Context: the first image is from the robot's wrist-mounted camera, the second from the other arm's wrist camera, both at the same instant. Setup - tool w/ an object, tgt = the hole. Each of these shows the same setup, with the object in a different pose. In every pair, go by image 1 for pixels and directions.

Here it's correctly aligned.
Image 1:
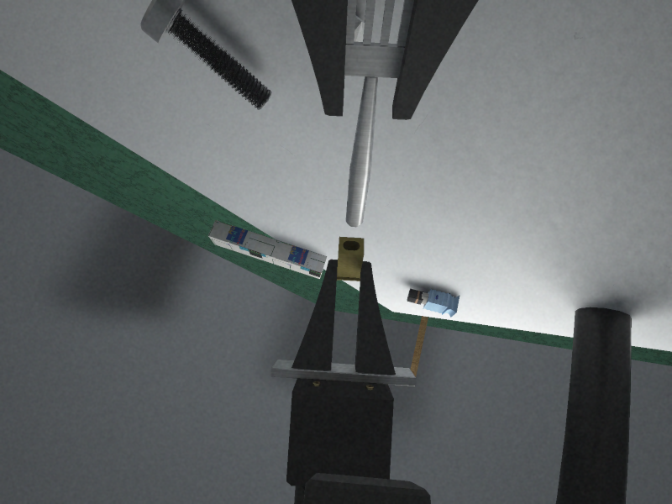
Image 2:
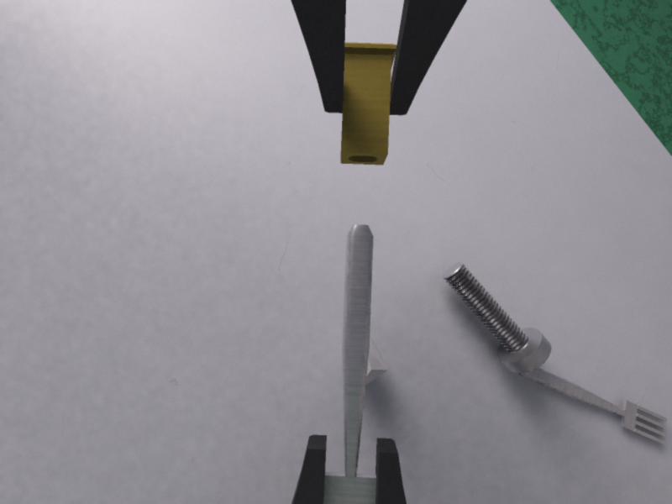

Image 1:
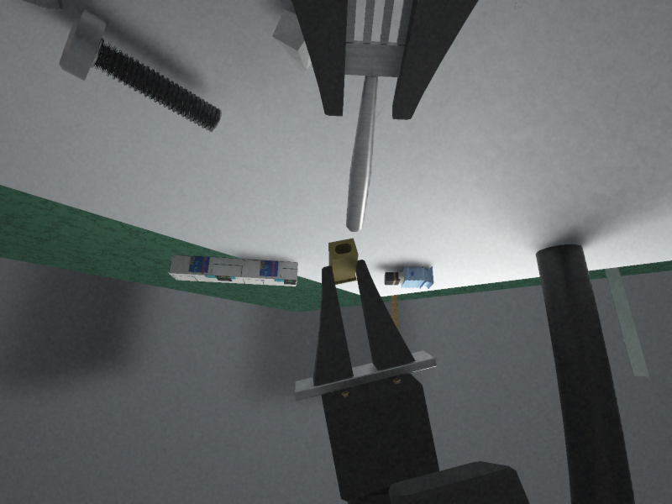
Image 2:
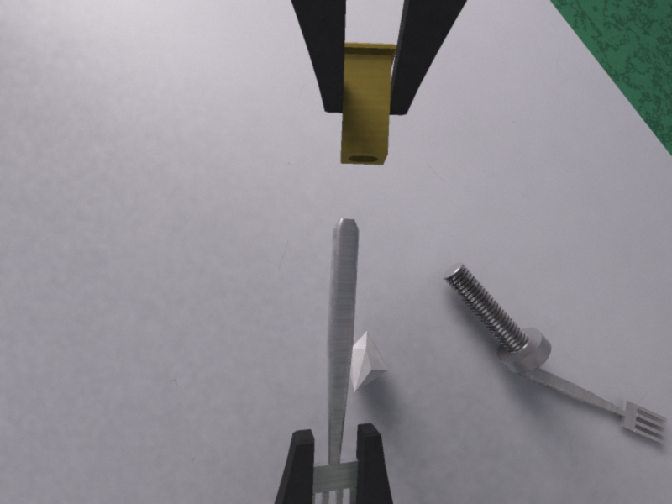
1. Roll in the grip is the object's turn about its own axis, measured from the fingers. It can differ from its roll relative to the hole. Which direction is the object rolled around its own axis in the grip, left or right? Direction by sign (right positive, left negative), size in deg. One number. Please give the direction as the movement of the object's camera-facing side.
0
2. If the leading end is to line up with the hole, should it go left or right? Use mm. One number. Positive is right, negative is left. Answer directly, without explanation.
-5
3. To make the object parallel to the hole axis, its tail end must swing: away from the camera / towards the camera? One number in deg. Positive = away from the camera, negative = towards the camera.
-3
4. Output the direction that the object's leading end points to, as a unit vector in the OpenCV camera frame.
[-0.02, 0.52, 0.85]
